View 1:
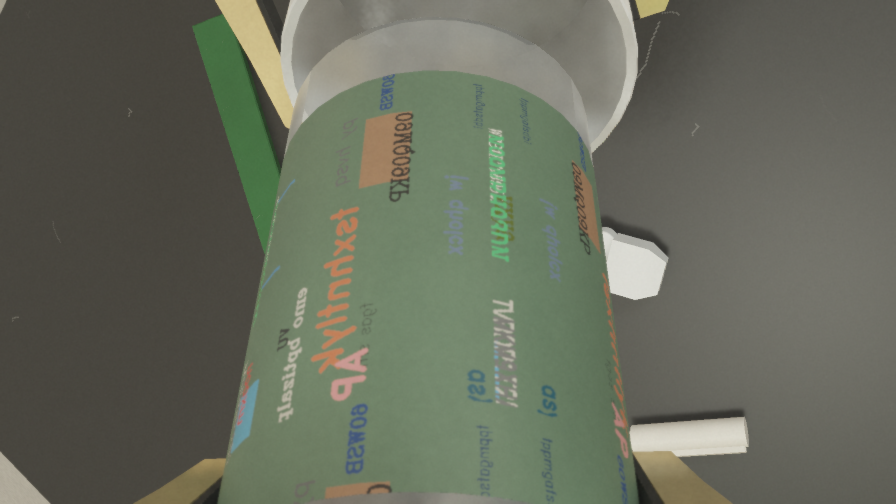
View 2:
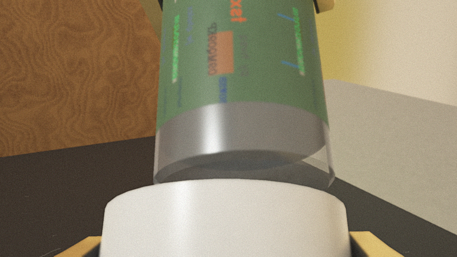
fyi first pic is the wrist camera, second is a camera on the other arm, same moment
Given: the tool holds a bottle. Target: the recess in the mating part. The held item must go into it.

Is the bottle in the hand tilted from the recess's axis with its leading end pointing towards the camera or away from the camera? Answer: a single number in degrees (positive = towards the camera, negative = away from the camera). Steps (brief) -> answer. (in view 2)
Leading end at (244, 189)
50 mm back along its center line: (239, 59)
If it were straight, that would be at (241, 58)
The difference has a component of 0.4 px away from the camera
At about 1.52 px/mm, that's 0.4 / 1.52 = 0.3 mm
Its rear end leans asin(0.3 / 50) = 0° that way
So: 0

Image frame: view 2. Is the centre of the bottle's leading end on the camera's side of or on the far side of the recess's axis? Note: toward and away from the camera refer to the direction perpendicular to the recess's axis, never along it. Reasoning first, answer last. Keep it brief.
View 2: leading end at (244, 189), recess at (225, 214)
View 1: leading end at (439, 134), recess at (458, 79)
Let g be the gap along the axis, d the offset away from view 2's camera, and s the offset to the right in view 2
s ≈ 5.9 mm
In view 2 it looks 8.0 mm out along the axis: 0.97 g - 0.23 d + 0.01 s = 8.0
In view 1 it looks 10.7 mm out along the axis: 0.63 g + 0.68 d + 0.36 s = 10.7
Solving: g = 9.2 mm, d = 4.1 mm
So: far side

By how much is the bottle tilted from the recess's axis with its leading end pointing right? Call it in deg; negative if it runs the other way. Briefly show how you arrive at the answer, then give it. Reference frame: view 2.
Leading end at (244, 189)
50 mm back along its center line: (239, 59)
If it were straight, that would be at (241, 58)
The difference has a component of 2.2 px left
At about 2.7 px/mm, that's 2.2 / 2.7 = 0.8 mm
Its rear end leans asin(0.8 / 50) = 1° that way, so its leading end points right
So: +1

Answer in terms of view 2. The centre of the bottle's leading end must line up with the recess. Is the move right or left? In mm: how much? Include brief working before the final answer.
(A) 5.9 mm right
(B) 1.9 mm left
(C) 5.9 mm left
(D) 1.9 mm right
Leading end at (244, 189), recess at (225, 214)
Gap along the axis ≈ 9.2 mm
Pushed straight in, it lands at (244, 217)
Its miss has a component of 18.9 px right
Scale that way ≈ 3.23 px/mm
Offset = 18.9 / 3.23 = 5.9 mm
So: C
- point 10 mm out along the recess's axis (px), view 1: (457, 113)
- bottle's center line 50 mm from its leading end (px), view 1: (434, 345)
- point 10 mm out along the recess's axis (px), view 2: (225, 183)
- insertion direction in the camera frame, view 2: [0.00, 0.91, -0.42]
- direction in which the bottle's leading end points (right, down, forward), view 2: [0.02, 0.91, -0.42]
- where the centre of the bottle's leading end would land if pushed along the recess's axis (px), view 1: (441, 103)
